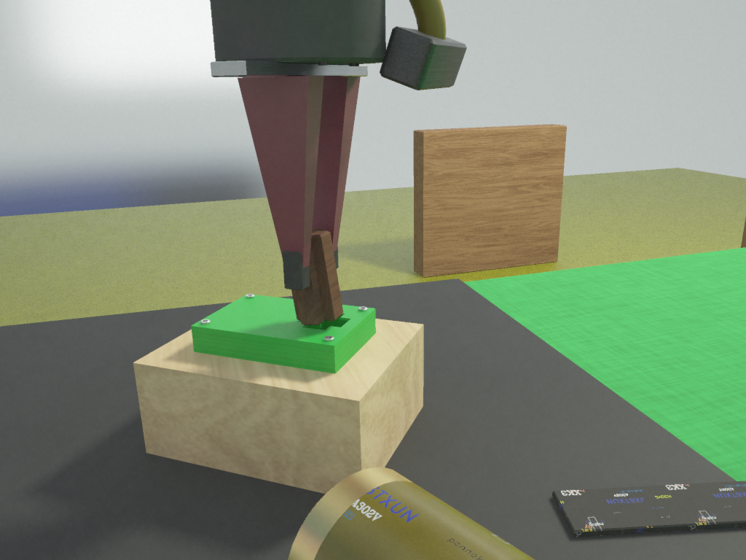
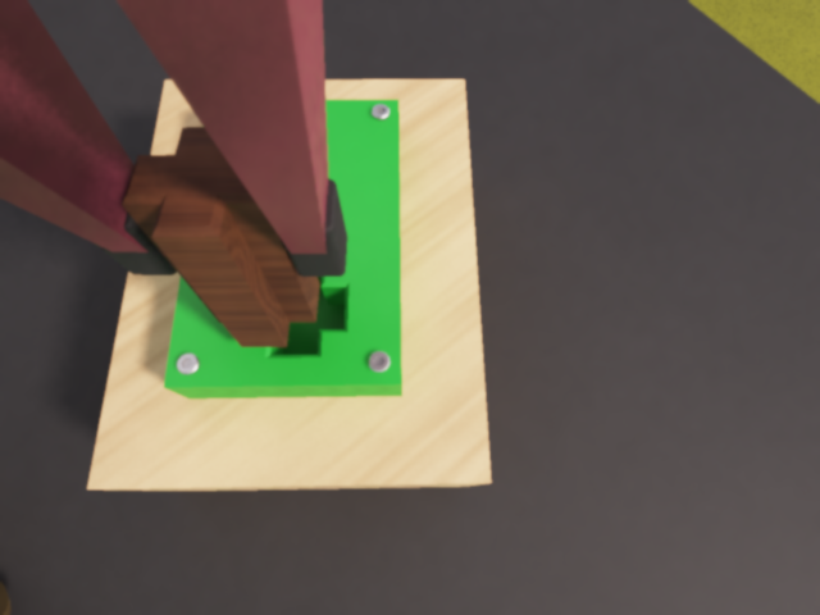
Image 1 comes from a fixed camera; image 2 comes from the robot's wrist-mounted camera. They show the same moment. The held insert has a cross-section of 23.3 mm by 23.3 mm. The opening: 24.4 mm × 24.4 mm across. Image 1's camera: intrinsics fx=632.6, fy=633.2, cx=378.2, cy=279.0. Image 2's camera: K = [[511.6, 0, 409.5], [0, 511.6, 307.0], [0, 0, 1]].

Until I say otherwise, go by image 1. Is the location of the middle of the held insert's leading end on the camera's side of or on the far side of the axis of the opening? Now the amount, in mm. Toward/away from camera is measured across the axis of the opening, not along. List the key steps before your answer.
Image 1: bottom at [320, 318], opening at [324, 320]
Image 2: bottom at [271, 305], opening at [296, 307]
Let g be the gap along the axis, d the offset away from image 1's camera, and s the offset to the right in image 1
s ≈ -1.9 mm
In image 1 it looks 1.3 mm out along the axis: 0.93 g + 0.36 d = 1.3
In image 2 it looks -4.9 mm across the axis (right is positive): 1.0 d - 0.07 s = -4.9
Solving: g = 3.3 mm, d = -5.0 mm
=> camera's side, 5.0 mm
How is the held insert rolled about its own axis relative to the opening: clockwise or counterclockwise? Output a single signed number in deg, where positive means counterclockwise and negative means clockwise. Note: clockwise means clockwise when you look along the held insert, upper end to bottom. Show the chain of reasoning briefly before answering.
Across its bottom, its midline runs from [303, 317] to [337, 318]
Matched to the opening, that would run from [303, 318] to [337, 318]
So it's rolled about 1° clockwise
=> -1
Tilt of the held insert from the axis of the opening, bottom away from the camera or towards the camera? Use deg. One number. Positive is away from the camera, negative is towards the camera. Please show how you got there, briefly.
Bottom at [320, 318]
30 mm back along its center line: [311, 265]
If it were straight, that would be at [317, 265]
The difference has a component of 0.4 px away from the camera
At about 0.52 px/mm, that's 0.4 / 0.52 = 0.8 mm
Its upper end leans asin(0.8 / 30) = 2° that way, so its bottom points towards the camera
=> -2
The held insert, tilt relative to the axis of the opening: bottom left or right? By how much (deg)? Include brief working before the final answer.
Bottom at [320, 318]
30 mm back along its center line: [311, 265]
If it were straight, that would be at [317, 265]
The difference has a component of 6.7 px left
At about 1.89 px/mm, that's 6.7 / 1.89 = 3.5 mm
Its upper end leans asin(3.5 / 30) = 7° that way, so its bottom points right
=> right, 7°
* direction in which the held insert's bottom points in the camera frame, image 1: [0.14, 0.95, 0.28]
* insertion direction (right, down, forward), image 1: [0.02, 0.95, 0.30]
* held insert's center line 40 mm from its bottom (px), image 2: [212, 202]
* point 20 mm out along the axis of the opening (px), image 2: [278, 275]
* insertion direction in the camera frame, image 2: [-0.01, 0.34, 0.94]
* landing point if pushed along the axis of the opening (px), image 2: [274, 309]
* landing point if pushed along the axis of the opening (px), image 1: [320, 323]
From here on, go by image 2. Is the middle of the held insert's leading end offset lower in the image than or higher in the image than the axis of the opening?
lower
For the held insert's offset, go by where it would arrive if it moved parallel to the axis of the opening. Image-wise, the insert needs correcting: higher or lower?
Higher
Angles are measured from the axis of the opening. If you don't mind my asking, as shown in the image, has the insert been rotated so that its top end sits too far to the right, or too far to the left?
Its top end sits 2° too far to the left.
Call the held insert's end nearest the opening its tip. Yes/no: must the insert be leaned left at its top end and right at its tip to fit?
no
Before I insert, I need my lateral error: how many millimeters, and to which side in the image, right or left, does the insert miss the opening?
5.4 mm, left
